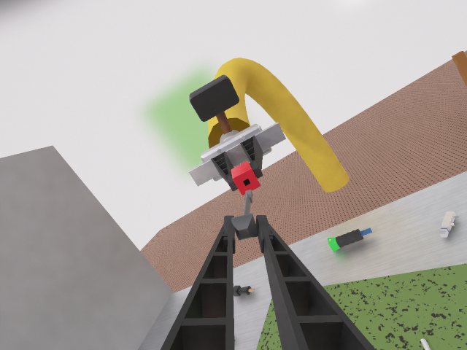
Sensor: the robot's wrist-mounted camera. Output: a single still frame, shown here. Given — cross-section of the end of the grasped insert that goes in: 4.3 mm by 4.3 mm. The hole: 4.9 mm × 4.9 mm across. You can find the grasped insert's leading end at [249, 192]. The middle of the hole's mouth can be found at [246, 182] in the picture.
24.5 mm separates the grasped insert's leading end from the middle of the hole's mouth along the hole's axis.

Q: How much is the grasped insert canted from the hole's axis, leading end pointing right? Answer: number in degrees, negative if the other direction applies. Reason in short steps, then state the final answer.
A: Leading end at [249, 192]
50 mm back along its center line: [244, 231]
If it were straight, that would be at [261, 227]
The difference has a component of 17.3 px left
At about 1.91 px/mm, that's 17.3 / 1.91 = 9.1 mm
Its rear end leans asin(9.1 / 50) = 10° that way, so its leading end points right
So: 10
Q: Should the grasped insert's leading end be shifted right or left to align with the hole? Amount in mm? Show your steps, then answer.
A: Leading end at [249, 192], hole at [246, 182]
Gap along the axis ≈ 24.5 mm
Pushed straight in, it lands at [245, 181]
Its miss has a component of 1.0 px left
Scale that way ≈ 1.22 px/mm
Offset = 1.0 / 1.22 = 0.8 mm
So: right, 0.8 mm
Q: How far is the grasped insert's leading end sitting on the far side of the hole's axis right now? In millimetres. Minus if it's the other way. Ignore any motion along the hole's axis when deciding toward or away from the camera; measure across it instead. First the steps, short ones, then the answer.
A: Leading end at [249, 192], hole at [246, 182]
Gap along the axis ≈ 24.5 mm
Pushed straight in, it lands at [245, 181]
Its miss has a component of 1.0 px toward the camera
Scale that way ≈ 1.15 px/mm
Offset = 1.0 / 1.15 = 0.9 mm
So: -0.9
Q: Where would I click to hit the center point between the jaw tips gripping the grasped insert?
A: [245, 221]
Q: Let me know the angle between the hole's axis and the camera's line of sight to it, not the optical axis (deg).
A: 20°
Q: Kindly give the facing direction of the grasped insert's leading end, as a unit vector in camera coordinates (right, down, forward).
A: [0.11, -0.33, 0.94]
